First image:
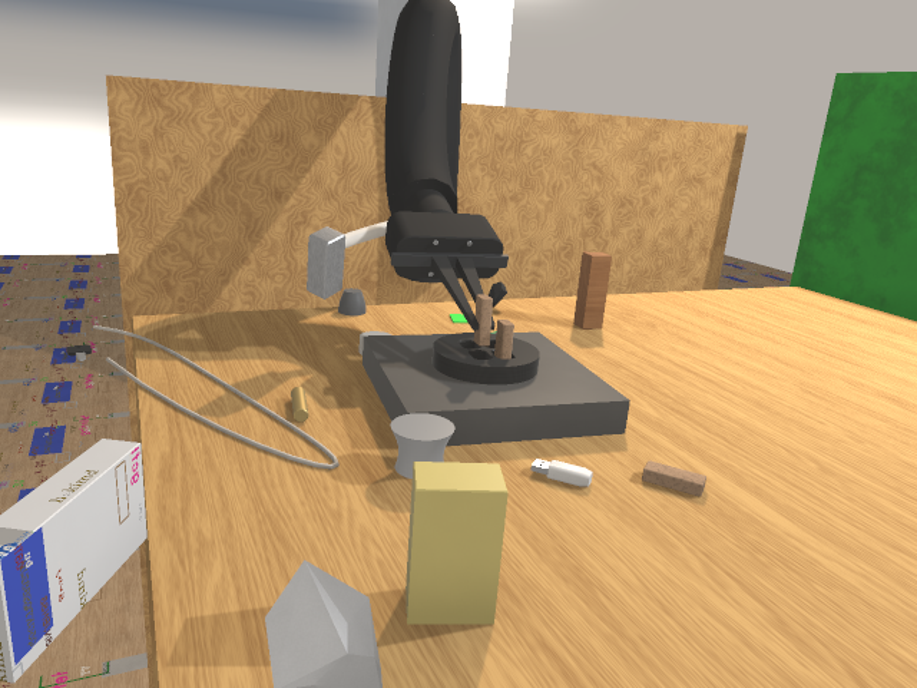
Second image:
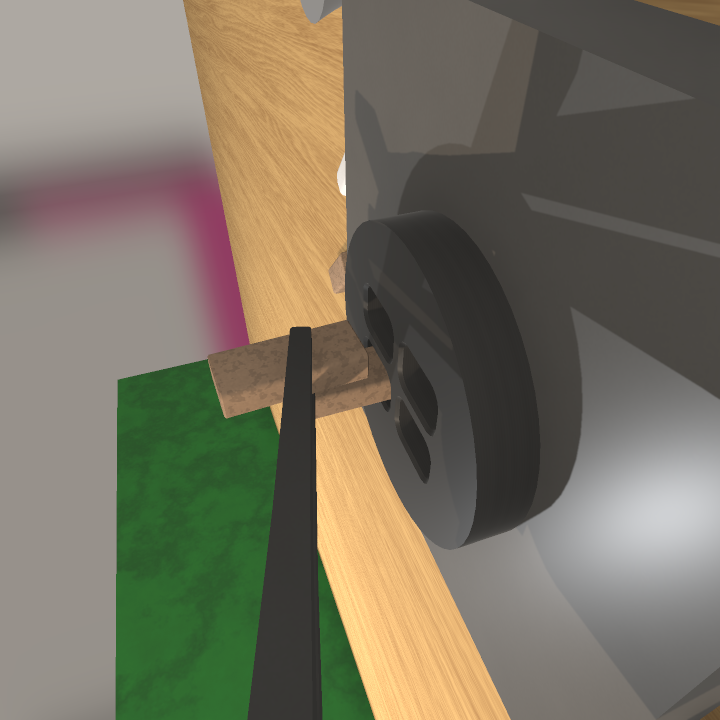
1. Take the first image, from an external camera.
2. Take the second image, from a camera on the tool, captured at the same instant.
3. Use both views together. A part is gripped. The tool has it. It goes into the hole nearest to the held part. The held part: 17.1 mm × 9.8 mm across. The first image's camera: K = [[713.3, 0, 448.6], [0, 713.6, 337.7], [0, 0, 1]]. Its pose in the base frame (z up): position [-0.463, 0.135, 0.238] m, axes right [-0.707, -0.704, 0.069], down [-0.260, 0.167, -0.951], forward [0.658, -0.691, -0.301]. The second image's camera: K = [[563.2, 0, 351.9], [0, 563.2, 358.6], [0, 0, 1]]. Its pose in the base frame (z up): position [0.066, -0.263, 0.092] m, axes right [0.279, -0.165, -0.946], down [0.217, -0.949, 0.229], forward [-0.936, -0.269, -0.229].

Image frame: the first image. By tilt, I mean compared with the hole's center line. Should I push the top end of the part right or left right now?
Right
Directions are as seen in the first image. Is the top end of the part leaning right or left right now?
Left
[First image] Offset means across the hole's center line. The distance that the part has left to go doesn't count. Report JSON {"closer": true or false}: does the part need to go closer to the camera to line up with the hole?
{"closer": true}
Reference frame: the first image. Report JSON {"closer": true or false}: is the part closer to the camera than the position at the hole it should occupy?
{"closer": false}
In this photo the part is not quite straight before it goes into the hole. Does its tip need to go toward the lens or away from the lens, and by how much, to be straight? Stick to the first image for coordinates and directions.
Away from the lens, 2.6°
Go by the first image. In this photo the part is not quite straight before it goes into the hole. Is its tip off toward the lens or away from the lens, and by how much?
Toward the lens, 2.6°
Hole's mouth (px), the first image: (480, 354)
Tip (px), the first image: (481, 343)
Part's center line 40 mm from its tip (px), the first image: (484, 297)
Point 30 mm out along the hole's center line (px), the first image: (483, 320)
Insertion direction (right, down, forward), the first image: [-0.07, 0.95, 0.30]
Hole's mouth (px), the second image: (377, 322)
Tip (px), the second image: (357, 348)
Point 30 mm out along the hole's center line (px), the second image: (276, 345)
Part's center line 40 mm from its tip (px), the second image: (217, 385)
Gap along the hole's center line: 8.1 mm
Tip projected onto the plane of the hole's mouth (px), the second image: (384, 341)
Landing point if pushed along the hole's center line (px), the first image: (480, 352)
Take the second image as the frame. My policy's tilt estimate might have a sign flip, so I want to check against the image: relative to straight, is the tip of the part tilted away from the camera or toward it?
The tip is tilted away from the camera.
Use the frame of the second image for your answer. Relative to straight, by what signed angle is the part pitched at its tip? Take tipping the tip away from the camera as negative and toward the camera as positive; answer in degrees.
-2.6°
